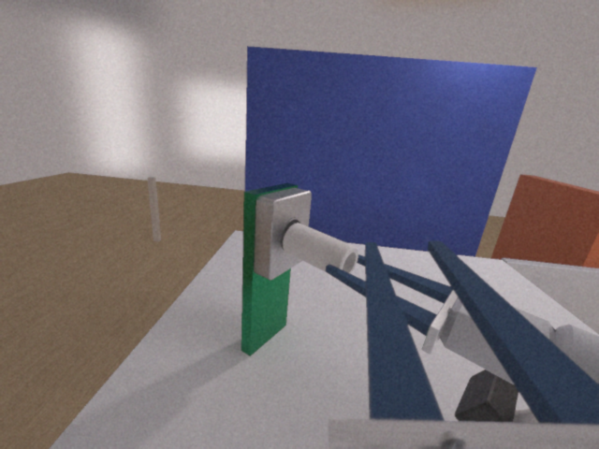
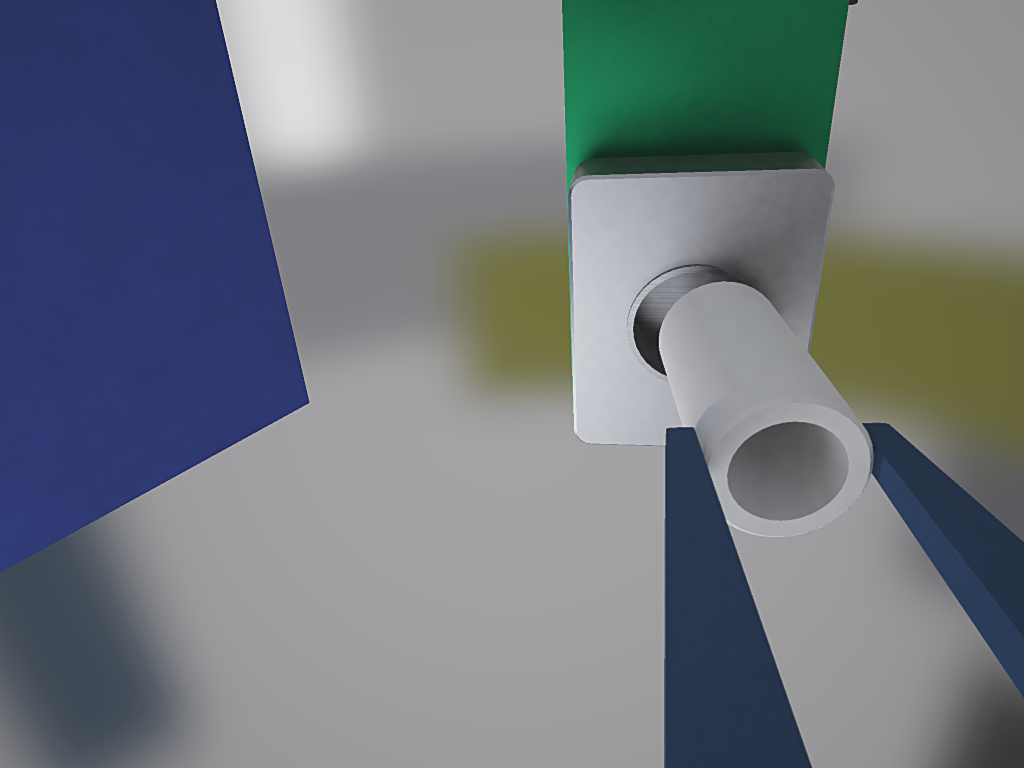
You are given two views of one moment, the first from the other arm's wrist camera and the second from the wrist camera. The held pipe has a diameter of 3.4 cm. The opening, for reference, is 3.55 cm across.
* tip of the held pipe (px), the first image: (293, 238)
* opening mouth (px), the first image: (292, 234)
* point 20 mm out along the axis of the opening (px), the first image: (307, 239)
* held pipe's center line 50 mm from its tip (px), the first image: (332, 256)
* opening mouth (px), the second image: (693, 328)
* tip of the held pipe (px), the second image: (718, 338)
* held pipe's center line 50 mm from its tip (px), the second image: (762, 424)
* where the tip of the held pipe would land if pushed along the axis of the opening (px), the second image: (716, 328)
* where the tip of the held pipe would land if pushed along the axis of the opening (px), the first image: (288, 236)
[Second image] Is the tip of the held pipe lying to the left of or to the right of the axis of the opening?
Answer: right
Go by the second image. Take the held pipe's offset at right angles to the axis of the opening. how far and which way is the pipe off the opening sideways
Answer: 6 mm right
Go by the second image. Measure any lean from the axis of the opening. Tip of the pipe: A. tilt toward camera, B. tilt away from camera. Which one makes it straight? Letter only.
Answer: A
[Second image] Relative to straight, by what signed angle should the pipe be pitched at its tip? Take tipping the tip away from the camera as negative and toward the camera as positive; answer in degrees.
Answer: +2°
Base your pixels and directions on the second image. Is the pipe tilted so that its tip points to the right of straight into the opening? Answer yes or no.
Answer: no
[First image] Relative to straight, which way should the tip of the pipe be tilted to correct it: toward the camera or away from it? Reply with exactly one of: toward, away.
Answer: toward
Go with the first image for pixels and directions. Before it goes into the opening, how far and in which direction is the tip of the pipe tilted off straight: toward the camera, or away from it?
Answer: 4° away from the camera
